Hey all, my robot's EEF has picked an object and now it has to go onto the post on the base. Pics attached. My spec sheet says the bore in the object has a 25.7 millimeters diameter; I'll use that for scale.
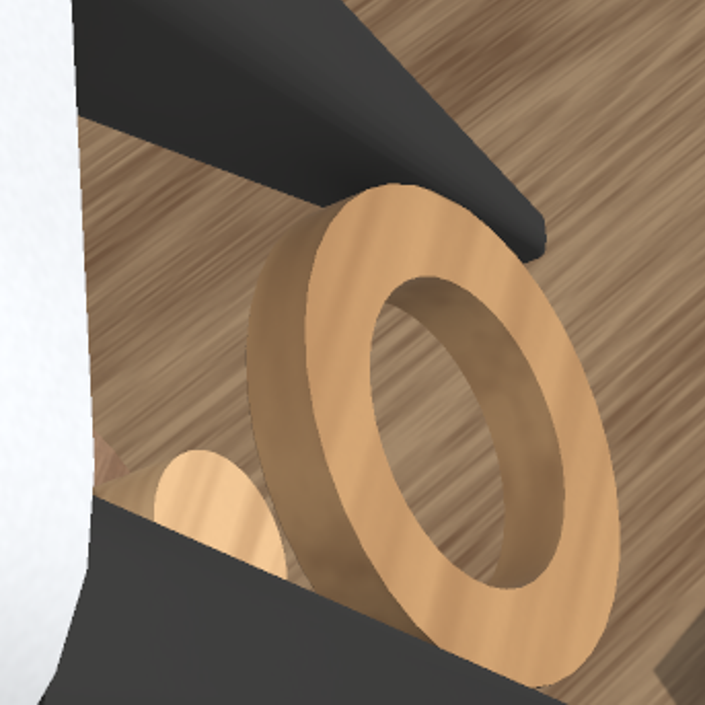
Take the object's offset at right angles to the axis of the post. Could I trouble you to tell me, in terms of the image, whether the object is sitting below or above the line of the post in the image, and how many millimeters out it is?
Above, 2.3 mm
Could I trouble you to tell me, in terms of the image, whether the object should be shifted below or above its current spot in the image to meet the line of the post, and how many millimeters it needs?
Below, 2.3 mm
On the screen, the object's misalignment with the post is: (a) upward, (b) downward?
(a) upward
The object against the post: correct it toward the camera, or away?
away
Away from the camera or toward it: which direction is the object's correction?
Away from the camera.
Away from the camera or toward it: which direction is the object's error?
Toward the camera.
